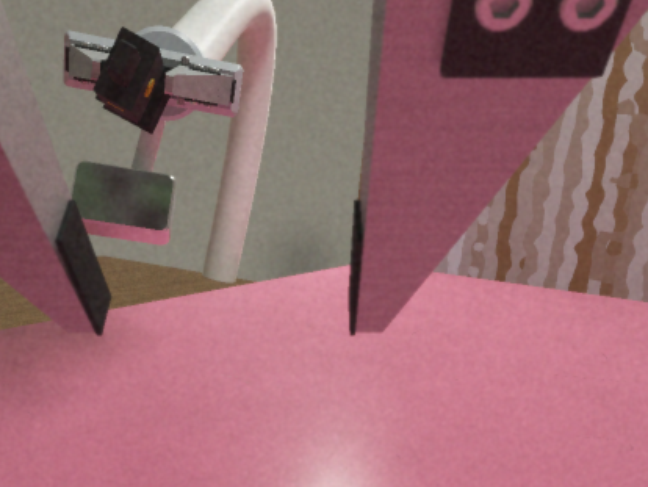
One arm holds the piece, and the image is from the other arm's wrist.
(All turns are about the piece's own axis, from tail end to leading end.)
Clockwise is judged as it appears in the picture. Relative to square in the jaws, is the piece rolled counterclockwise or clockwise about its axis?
Clockwise
